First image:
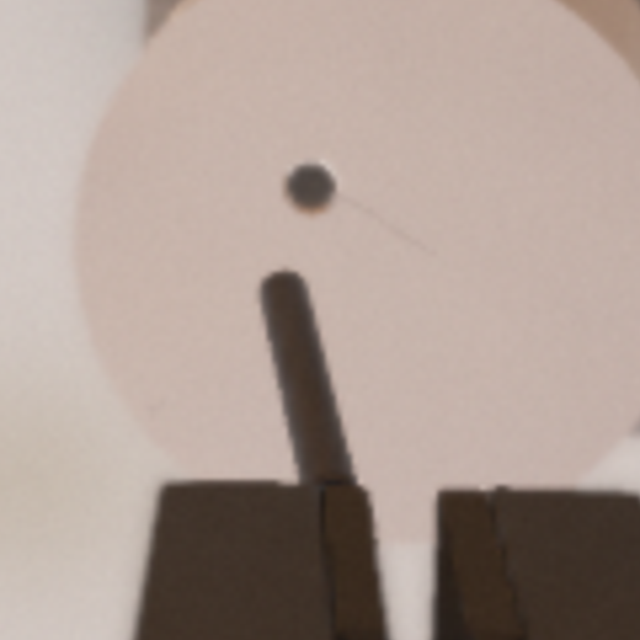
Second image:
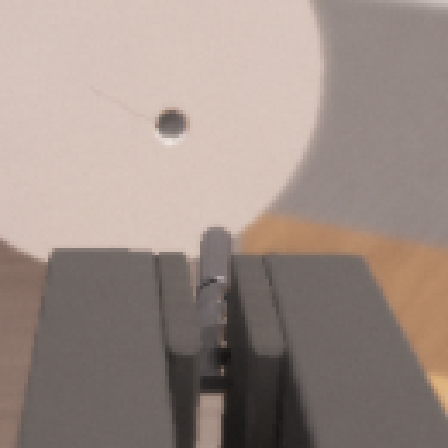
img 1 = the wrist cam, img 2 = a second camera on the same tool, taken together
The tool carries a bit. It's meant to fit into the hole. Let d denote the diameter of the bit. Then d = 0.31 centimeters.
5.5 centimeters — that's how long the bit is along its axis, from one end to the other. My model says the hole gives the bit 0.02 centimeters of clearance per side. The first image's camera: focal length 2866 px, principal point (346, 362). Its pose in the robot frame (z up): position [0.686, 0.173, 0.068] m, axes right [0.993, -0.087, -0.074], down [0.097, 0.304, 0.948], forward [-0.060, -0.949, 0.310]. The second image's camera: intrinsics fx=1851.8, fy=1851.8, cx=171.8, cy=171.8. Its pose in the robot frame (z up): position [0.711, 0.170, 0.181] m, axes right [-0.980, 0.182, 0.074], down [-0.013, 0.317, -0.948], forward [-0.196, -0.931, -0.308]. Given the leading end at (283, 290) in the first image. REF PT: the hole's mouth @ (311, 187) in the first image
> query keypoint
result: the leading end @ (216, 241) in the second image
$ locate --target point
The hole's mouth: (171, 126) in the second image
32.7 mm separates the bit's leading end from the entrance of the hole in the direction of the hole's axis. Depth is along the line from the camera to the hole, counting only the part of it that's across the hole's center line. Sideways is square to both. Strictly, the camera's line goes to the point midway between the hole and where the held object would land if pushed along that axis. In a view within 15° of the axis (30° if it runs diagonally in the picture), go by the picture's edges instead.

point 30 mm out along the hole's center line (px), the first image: (263, 304)
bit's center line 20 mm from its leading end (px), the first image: (321, 453)
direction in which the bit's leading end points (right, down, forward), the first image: [-0.13, -0.48, 0.87]
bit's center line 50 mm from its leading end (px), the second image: (211, 365)
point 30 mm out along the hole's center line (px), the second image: (226, 215)
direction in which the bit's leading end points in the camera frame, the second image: [0.03, -0.14, 0.99]
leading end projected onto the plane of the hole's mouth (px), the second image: (158, 141)
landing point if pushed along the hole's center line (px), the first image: (332, 164)
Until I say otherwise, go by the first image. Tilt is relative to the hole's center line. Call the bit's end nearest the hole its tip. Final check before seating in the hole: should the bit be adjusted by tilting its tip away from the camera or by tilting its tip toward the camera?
It should be adjusted by tilting its tip 6° away from the camera.
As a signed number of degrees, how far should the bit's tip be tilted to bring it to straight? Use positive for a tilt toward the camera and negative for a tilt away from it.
-6°
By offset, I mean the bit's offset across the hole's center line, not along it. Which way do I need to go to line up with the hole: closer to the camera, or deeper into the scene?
Deeper into the scene.
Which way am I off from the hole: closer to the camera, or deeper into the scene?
Closer to the camera.
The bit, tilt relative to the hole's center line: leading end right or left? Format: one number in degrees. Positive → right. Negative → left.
-15
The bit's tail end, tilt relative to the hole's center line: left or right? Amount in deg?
right, 15°
